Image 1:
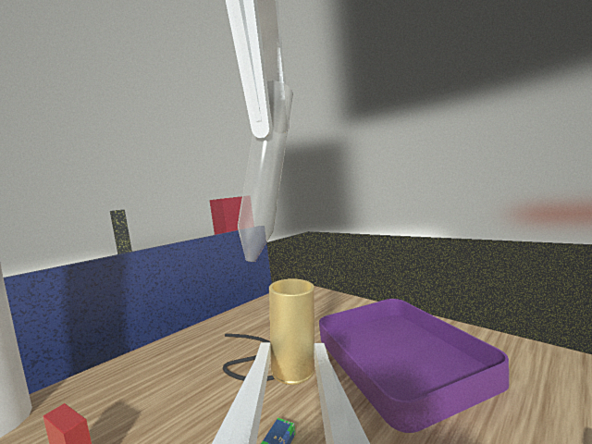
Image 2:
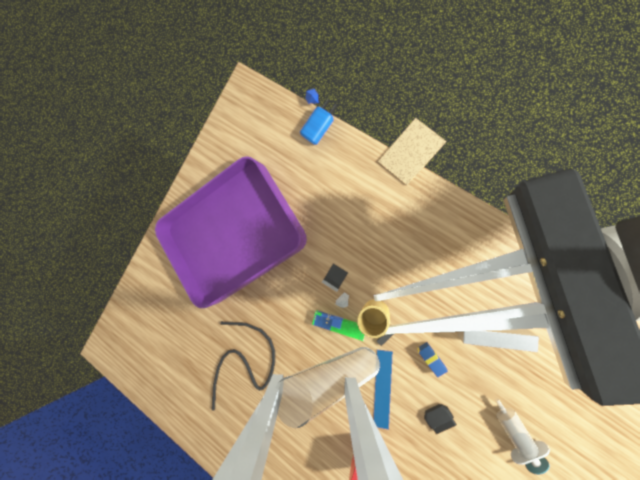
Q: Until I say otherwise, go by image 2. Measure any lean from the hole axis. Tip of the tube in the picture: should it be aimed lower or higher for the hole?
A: higher
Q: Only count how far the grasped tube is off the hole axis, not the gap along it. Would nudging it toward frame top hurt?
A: No
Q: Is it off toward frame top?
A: No
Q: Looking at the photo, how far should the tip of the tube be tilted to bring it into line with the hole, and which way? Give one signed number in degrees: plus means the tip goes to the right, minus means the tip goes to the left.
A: -17°
